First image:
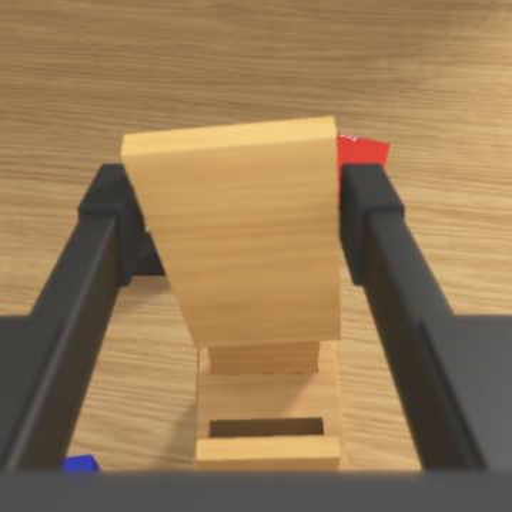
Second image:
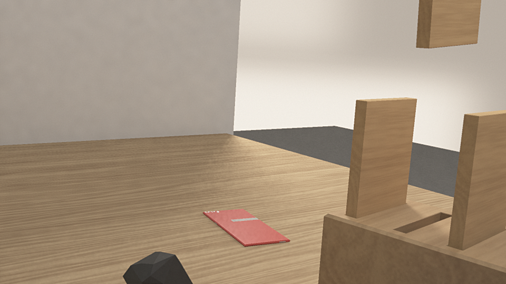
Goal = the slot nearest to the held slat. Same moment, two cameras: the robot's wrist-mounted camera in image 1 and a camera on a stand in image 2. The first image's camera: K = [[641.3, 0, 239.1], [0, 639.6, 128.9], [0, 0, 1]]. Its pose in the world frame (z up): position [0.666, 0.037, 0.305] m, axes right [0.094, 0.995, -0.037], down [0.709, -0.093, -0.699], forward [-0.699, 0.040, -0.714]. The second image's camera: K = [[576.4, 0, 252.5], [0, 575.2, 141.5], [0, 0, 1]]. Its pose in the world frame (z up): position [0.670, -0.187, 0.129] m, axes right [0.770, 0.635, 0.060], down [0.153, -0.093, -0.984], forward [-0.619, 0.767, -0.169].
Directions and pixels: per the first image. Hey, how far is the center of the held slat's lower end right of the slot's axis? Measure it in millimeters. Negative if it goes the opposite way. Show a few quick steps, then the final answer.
Leading end at [267, 335], slot at [266, 427]
Gap along the axis ≈ 74.7 mm
Pushed straight in, it lands at [268, 430]
Its miss has a component of 2.3 px right
Scale that way ≈ 2.72 px/mm
Offset = 2.3 / 2.72 = 0.8 mm
Final answer: 0.8
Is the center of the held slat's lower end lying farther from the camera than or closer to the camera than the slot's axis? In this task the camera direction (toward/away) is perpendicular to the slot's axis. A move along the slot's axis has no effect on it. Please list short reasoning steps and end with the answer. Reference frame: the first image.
The first image: leading end at [267, 335], slot at [266, 427]
The second image: leading end at [448, 45], slot at [424, 221]
Let g be the gap along the axis, d the offset away from the first image's camera, and s the offset to the right in the first image
s ≈ 0.9 mm
In the first image it looks 23.8 mm out along the axis: 0.33 g + 0.94 d = 23.8
In the second image it looks 71.9 mm out along the axis: 0.96 g + 0.13 d + 0.24 s = 71.9
Solving: g = 74.8 mm, d = -0.9 mm
Final answer: closer
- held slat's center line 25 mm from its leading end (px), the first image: [258, 290]
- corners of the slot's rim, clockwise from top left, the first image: [209, 419], [322, 417], [323, 434], [209, 437]
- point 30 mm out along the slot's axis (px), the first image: [265, 394]
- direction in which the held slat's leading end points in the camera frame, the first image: [0.12, 0.69, 0.71]
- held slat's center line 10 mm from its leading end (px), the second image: [450, 20]
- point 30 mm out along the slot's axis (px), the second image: [432, 153]
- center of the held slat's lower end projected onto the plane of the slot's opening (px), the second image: [427, 222]
